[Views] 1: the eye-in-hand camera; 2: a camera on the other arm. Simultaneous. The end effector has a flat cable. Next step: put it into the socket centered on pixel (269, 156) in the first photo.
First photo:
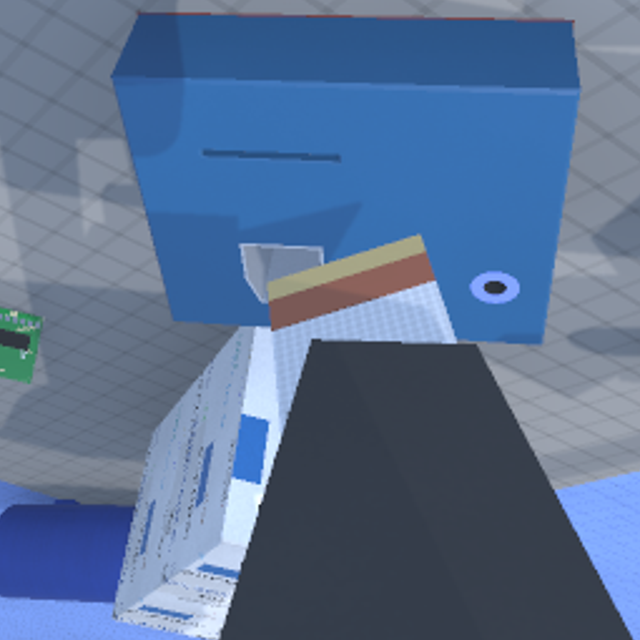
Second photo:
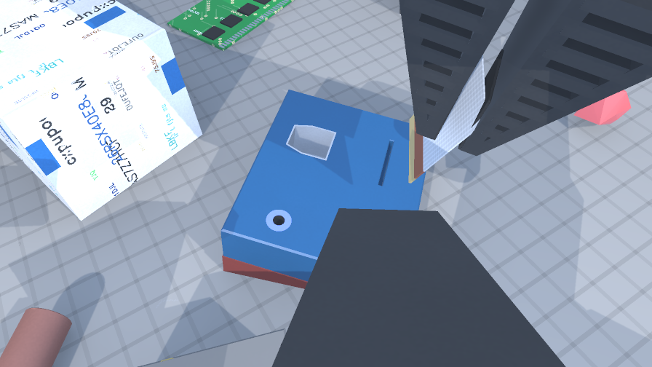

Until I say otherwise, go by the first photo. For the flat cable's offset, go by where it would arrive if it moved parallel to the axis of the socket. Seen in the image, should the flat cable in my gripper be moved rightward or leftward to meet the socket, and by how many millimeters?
Leftward, 14 mm
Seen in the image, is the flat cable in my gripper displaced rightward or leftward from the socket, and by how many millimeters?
Rightward, 14 mm
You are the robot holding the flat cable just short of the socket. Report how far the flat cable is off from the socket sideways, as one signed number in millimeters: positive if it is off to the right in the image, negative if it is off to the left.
+14 mm
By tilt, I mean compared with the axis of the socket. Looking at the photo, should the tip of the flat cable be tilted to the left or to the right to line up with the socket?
To the right.
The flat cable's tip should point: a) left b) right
b
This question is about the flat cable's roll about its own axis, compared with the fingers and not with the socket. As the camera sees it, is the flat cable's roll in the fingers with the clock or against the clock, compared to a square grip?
against the clock
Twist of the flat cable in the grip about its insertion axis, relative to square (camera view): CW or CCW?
CCW
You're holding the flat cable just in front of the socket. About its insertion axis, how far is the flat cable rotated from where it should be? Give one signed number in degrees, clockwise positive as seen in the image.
-14°
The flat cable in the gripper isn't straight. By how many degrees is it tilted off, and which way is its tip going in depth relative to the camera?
15°, tip away from the camera
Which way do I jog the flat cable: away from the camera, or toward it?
away
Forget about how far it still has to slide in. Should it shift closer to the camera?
No
